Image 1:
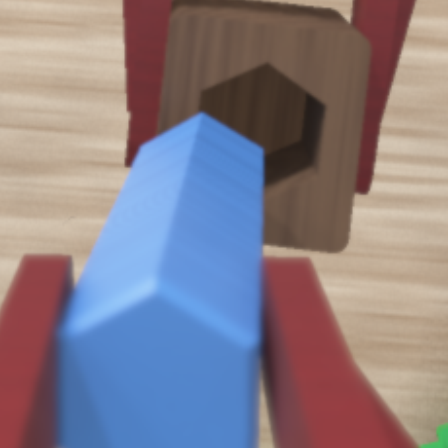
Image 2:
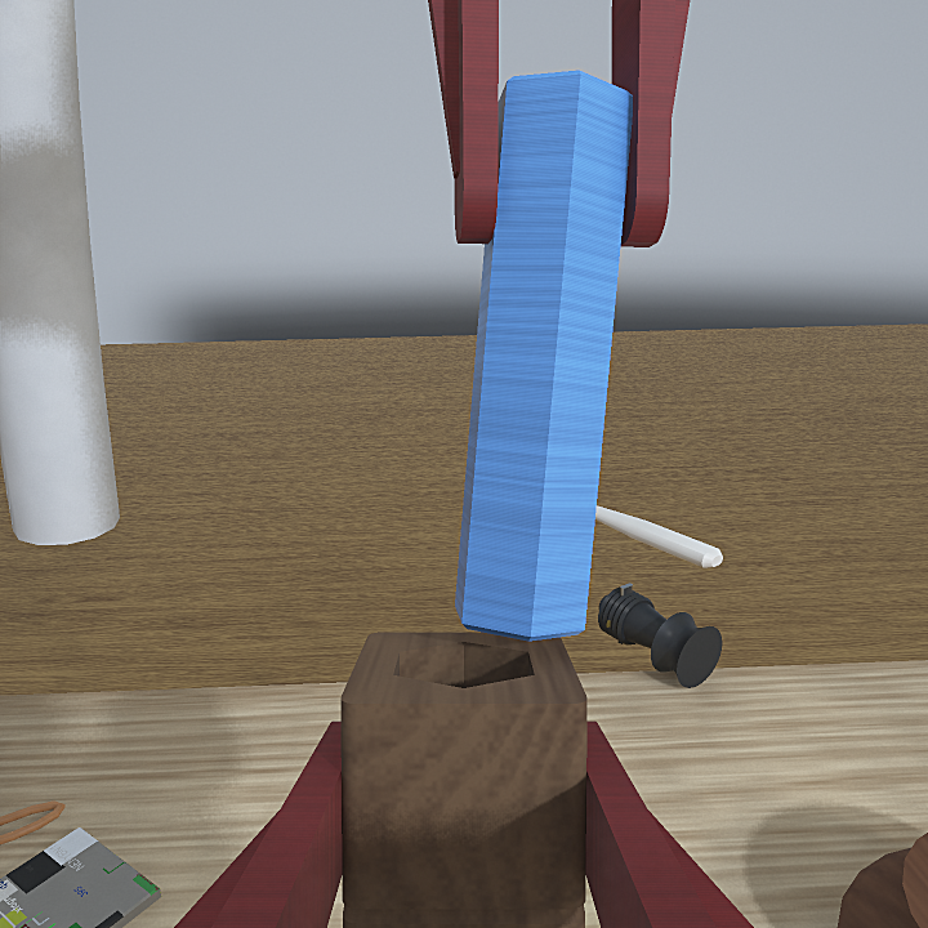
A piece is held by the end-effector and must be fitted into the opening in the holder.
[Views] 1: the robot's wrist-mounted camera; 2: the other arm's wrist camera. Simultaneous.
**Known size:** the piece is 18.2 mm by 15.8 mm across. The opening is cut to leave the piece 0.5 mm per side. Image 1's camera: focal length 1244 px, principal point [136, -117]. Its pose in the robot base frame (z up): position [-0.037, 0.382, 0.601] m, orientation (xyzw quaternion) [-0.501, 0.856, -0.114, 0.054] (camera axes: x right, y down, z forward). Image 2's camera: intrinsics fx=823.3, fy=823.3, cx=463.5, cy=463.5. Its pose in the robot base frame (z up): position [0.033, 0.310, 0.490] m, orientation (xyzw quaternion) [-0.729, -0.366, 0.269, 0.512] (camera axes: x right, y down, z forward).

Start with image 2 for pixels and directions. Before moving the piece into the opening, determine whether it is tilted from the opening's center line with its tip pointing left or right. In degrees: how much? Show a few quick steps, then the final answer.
Tip at [517, 623]
50 mm back along its center line: [550, 238]
If it were straight, that would be at [518, 238]
The difference has a component of 32.2 px right
At about 7.84 px/mm, that's 32.2 / 7.84 = 4.1 mm
Its back end leans asin(4.1 / 50) = 5° that way, so its tip points left
Final answer: Left, 5°
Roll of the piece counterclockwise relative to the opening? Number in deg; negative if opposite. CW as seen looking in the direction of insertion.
6
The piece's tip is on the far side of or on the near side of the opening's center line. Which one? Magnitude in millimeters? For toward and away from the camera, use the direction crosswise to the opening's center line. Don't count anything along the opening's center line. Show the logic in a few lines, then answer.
Image 2: tip at [517, 623], opening at [464, 662]
Image 1: tip at [202, 181], opening at [259, 134]
Let g be the gap along the axis, d the offset away from image 2's camera, and s the offset to the right in image 2
s ≈ 6.8 mm
In image 2 it looks 5.0 mm out along the axis: 0.96 g + 0.29 d - 0.01 s = 5.0
In image 1 it looks 3.6 mm out along the axis: 0.23 g + 0.87 d - 0.43 s = 3.6
Solving: g = 3.3 mm, d = 6.6 mm
Final answer: Far side, 6.6 mm
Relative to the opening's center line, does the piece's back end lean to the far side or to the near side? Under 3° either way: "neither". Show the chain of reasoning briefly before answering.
Tip at [517, 623]
50 mm back along its center line: [550, 238]
If it were straight, that would be at [518, 238]
The difference has a component of 0.6 px to the near side
At about 1.75 px/mm, that's 0.6 / 1.75 = 0.3 mm
Its back end leans asin(0.3 / 50) = 0° that way
Final answer: neither
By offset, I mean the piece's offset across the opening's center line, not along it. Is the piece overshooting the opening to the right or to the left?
right
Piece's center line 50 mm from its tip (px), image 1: [172, 316]
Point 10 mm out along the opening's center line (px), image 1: [265, 152]
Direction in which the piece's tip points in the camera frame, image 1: [0.11, -0.01, 0.99]
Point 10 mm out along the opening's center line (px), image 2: [464, 583]
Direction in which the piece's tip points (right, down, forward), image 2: [-0.08, 0.99, 0.06]
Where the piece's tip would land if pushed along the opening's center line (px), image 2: [517, 648]
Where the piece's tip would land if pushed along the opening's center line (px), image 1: [201, 174]
